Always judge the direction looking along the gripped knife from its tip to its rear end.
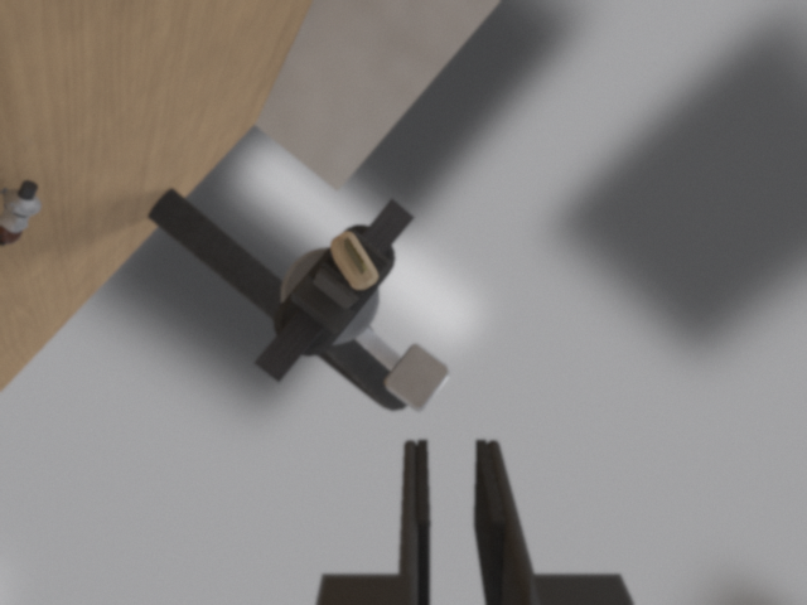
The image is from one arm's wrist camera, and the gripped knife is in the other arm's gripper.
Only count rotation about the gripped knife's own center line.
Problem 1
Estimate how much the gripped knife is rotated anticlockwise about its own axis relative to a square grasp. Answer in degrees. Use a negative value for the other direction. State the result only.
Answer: -19
